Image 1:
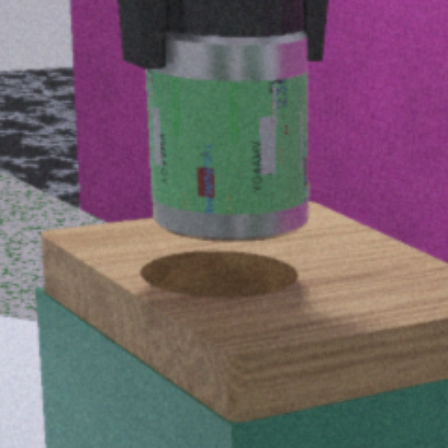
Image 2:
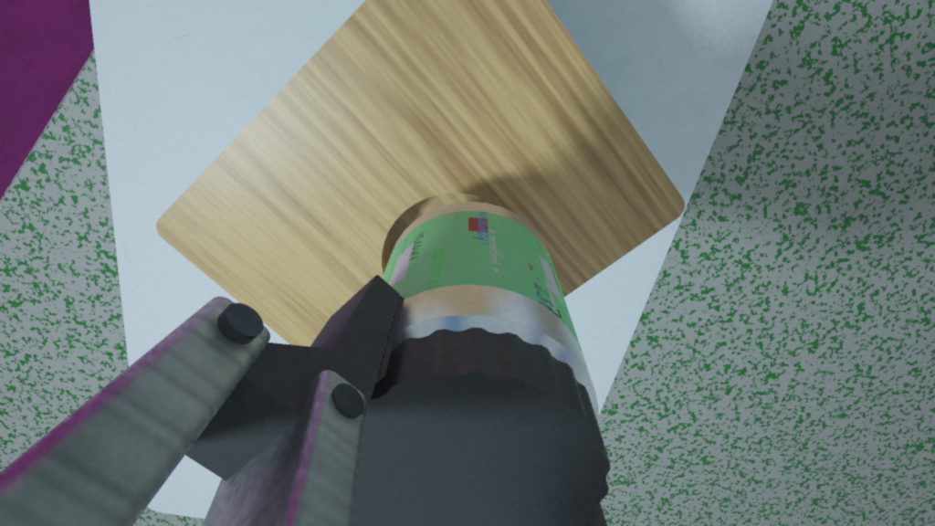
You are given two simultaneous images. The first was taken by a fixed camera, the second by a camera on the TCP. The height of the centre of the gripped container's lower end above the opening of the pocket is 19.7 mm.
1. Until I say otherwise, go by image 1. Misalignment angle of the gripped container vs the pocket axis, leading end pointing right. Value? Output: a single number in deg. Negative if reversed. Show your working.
Leading end at (231, 222)
50 mm back along its center line: (227, 73)
If it were straight, that would be at (230, 73)
The difference has a component of 2.9 px left
At about 3.16 px/mm, that's 2.9 / 3.16 = 0.9 mm
Its rear end leans asin(0.9 / 50) = 1° that way, so its leading end points right
Final answer: 1
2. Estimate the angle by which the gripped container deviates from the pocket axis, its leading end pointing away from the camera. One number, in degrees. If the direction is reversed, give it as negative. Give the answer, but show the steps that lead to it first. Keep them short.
If it were straight, the gripped container would be seen about 74° from end-on
It's seen about 75° from end-on
Its rear end leans 75 - 74 = 1° farther from the camera, so its leading end points closer to the camera
Final answer: -1
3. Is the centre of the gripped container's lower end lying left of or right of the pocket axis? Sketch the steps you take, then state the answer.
Leading end at (231, 222), pocket at (220, 273)
Gap along the axis ≈ 19.7 mm
Pushed straight in, it lands at (232, 278)
Its miss has a component of 12.1 px right
Scale that way ≈ 2.97 px/mm
Offset = 12.1 / 2.97 = 4.1 mm
Final answer: right
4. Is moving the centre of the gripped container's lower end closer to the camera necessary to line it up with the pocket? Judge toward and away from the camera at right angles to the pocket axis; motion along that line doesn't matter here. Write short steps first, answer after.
Image 1: leading end at (231, 222), pocket at (220, 273)
Image 2: leading end at (470, 276), pocket at (456, 265)
Let g be the gap along the axis, d the offset away from image 1's camera, and s the offset to the right in image 1
s ≈ 4.1 mm
In image 1 it looks 16.9 mm out along the axis: 0.95 g + 0.3 d = 16.9
In image 2 it looks 4.6 mm across the axis (right is positive): -0.96 d - 0.28 s = 4.6
Solving: g = 19.7 mm, d = -6.0 mm
Final answer: no
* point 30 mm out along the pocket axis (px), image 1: (219, 188)
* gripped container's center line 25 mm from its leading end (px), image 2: (469, 320)
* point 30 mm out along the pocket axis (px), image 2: (453, 307)
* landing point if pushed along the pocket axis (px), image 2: (470, 251)
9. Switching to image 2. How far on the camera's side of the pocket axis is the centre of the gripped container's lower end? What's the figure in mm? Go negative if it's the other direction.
5.4
